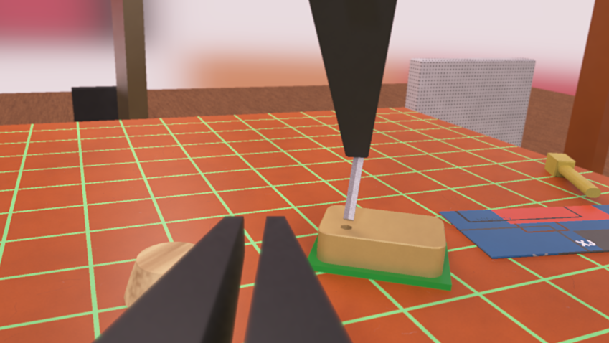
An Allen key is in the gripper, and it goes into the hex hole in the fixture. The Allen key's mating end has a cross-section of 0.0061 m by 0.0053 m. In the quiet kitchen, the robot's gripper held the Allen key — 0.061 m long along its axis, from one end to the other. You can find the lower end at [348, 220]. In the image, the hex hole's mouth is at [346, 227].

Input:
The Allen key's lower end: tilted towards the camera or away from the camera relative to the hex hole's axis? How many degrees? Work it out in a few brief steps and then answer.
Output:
If it were straight, the Allen key would be seen about 67° from end-on
It's seen about 97° from end-on
Its top leans 97 - 67 = 30° away from the camera, so its lower end points towards the camera
Answer: towards, 30 degrees
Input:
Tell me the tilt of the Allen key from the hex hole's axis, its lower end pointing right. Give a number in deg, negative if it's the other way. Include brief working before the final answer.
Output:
Lower end at [348, 220]
30 mm back along its center line: [357, 164]
If it were straight, that would be at [352, 164]
The difference has a component of 5.1 px right
At about 1.96 px/mm, that's 5.1 / 1.96 = 2.6 mm
Its top leans asin(2.6 / 30) = 5° that way, so its lower end points left
Answer: -5
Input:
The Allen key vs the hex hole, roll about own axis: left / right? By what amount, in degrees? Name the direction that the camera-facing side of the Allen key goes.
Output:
Unclear from this view: probably between 16 degrees left and 23 degrees right. I'd look again from closer, or from another side.
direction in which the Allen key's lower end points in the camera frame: [-0.18, 0.96, -0.19]
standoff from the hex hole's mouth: 4.3 mm
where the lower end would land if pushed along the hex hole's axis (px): [347, 227]
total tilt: 30 degrees
